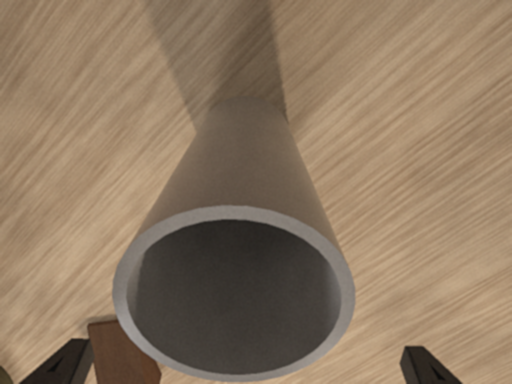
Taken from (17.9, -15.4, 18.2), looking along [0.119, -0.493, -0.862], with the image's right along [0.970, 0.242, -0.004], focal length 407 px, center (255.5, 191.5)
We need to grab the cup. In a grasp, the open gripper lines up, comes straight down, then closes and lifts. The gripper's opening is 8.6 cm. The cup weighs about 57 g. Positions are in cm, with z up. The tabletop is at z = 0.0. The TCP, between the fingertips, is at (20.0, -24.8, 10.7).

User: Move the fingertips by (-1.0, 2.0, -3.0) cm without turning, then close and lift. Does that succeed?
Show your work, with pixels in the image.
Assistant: Open fingertips: (97, 220) and (369, 226)
Their height above the table: 7.6 cm
Way in: clear.
The fingers overlap it by 3.1 cm from their tips.
Width at the pads: 5.9 cm
Once gripped, the pads press on it head-on.
Weight: about 57 g
Center of mass: (241, 196), 0.5 cm horizontally from the middle of where it's gripped
The pads can hold that.
Answer: Yes
